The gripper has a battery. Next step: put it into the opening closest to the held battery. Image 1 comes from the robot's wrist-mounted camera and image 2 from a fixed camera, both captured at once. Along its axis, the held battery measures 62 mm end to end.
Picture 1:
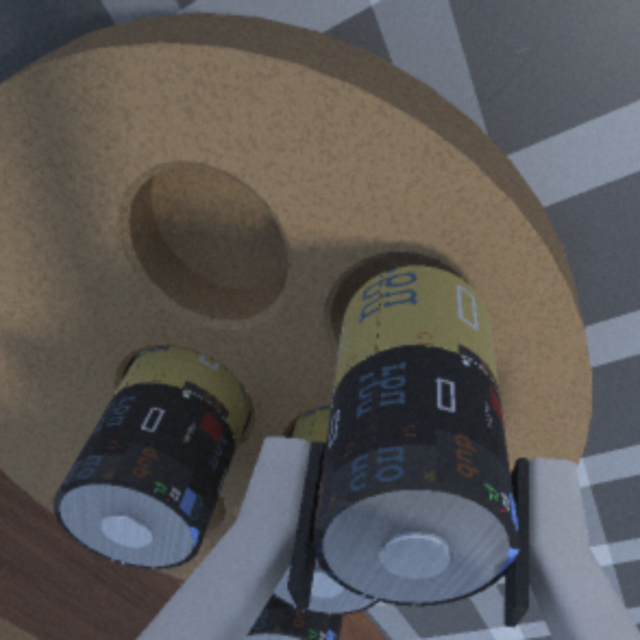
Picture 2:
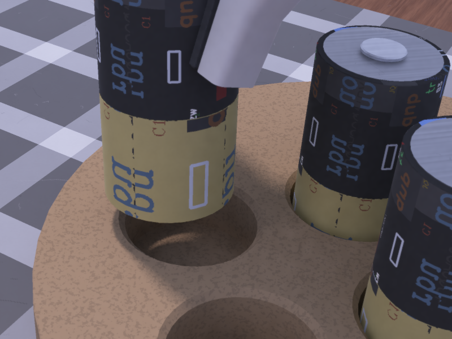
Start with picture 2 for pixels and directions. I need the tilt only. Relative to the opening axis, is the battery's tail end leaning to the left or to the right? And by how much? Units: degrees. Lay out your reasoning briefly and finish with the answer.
Leading end at [169, 186]
30 mm back along its center line: [169, 79]
If it were straight, that would be at [173, 82]
The difference has a component of 4.6 px to the left
At about 4.27 px/mm, that's 4.6 / 4.27 = 1.1 mm
Its tail end leans asin(1.1 / 30) = 2° that way, so its leading end points to the right
Answer: Left, 2 deg
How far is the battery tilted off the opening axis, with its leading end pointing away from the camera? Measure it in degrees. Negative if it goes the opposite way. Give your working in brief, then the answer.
If it were straight, the battery would be seen about 54° from end-on
It's seen about 57° from end-on
Its tail end leans 57 - 54 = 3° further from the camera, so its leading end points nearer to the camera
Answer: -3
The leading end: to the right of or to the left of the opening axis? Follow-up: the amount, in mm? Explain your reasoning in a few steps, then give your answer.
Leading end at [169, 186], opening at [191, 217]
Gap along the axis ≈ 9.7 mm
Pushed straight in, it lands at [168, 215]
Its miss has a component of 23.4 px to the left
Scale that way ≈ 3.8 px/mm
Offset = 23.4 / 3.8 = 6.2 mm
Answer: Left, 6.2 mm
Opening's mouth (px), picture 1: [402, 329]
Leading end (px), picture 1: [416, 335]
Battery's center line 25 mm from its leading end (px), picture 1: [416, 407]
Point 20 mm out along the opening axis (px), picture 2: [195, 154]
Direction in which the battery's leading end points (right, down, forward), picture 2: [-0.04, 0.85, 0.53]
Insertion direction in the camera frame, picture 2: [-0.07, 0.82, 0.57]
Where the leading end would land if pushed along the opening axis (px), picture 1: [418, 311]
